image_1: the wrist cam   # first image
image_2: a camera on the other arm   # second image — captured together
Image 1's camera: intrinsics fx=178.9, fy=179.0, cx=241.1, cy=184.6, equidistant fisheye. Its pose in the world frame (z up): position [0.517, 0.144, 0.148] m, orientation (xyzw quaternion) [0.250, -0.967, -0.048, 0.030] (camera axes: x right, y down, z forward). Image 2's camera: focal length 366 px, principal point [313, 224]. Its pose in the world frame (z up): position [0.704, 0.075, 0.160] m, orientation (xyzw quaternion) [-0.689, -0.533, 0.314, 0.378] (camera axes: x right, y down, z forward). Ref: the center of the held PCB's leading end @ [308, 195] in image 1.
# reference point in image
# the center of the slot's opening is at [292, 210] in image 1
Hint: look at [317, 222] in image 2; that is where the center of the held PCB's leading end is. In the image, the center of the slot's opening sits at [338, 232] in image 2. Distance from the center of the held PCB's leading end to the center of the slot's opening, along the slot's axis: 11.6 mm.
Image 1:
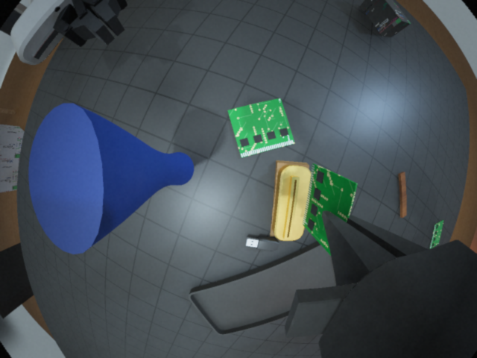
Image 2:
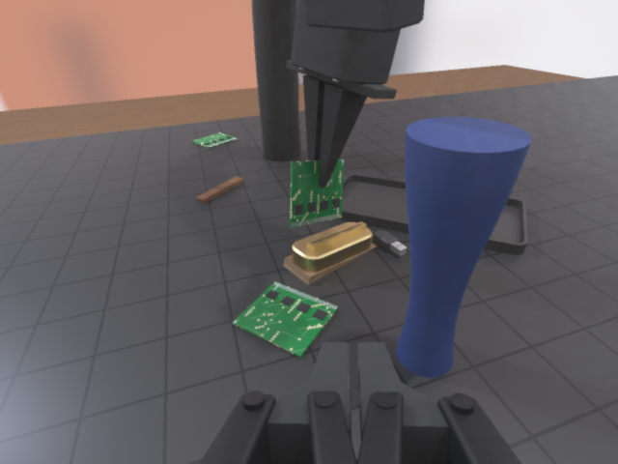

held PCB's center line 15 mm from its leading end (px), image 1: [317, 203]
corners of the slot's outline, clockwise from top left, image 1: [294, 180], [296, 180], [288, 236], [287, 236]
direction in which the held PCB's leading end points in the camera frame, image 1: [-0.20, -0.33, 0.92]
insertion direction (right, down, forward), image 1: [-0.03, -0.20, 0.98]
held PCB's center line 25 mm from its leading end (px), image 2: [318, 192]
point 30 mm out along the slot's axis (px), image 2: [341, 200]
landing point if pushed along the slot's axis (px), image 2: [316, 234]
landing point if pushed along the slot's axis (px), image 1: [303, 192]
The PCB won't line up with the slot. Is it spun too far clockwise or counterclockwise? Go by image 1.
It's spun 2.7° too far counterclockwise.
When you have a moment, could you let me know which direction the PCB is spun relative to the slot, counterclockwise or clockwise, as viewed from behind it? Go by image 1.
Counterclockwise
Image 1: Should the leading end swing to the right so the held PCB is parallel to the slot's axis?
yes
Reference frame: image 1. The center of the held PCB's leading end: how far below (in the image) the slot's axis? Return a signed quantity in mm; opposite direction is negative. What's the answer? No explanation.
-17
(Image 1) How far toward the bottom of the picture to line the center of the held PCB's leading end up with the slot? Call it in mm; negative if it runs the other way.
+17
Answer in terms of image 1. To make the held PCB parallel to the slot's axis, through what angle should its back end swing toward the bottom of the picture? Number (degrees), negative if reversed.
-8.4
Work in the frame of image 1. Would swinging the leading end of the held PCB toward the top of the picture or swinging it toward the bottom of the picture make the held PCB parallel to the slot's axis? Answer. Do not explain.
down
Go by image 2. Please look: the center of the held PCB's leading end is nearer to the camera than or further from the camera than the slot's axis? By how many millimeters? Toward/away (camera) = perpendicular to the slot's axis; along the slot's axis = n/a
5 mm nearer
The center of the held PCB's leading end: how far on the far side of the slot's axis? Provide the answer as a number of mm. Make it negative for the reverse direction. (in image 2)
-5
